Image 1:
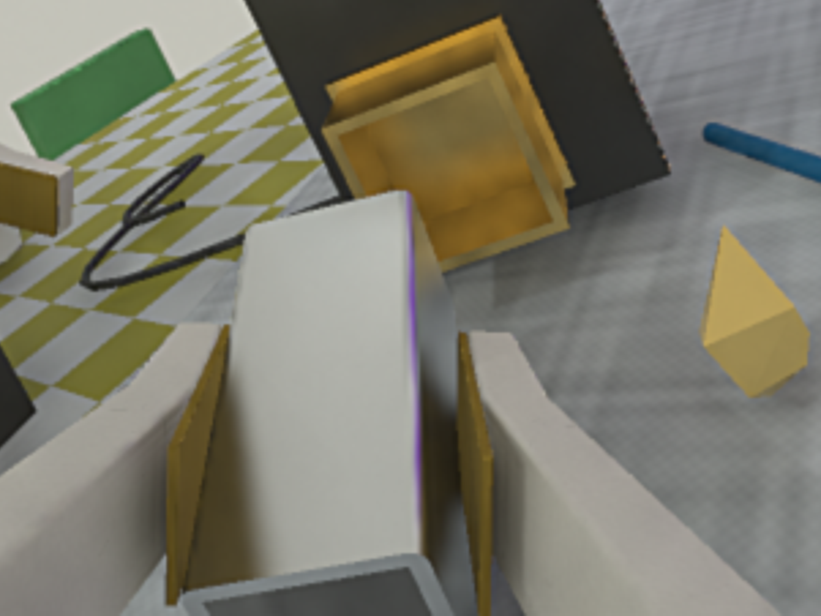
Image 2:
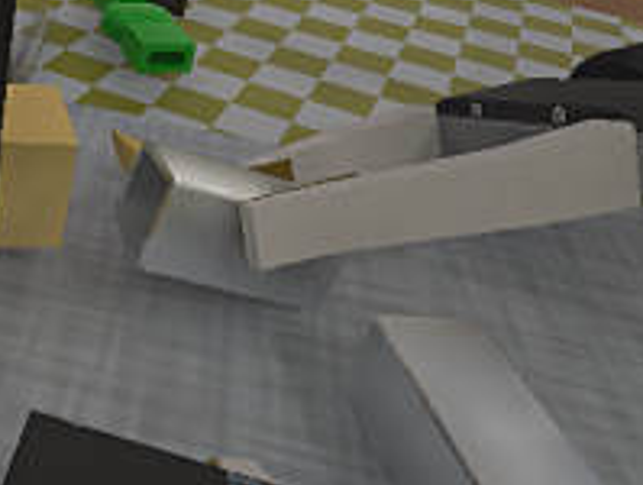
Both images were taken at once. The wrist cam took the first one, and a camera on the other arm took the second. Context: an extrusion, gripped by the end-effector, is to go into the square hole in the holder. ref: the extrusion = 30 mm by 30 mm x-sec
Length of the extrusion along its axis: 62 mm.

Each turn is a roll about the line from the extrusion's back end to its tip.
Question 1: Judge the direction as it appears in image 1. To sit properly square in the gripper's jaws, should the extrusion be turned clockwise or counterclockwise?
clockwise
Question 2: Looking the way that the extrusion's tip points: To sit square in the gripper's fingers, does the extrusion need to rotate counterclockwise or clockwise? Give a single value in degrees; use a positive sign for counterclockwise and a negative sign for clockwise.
-18
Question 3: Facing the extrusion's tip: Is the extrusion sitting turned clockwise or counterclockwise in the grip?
clockwise
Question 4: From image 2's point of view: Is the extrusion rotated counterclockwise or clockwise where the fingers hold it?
clockwise
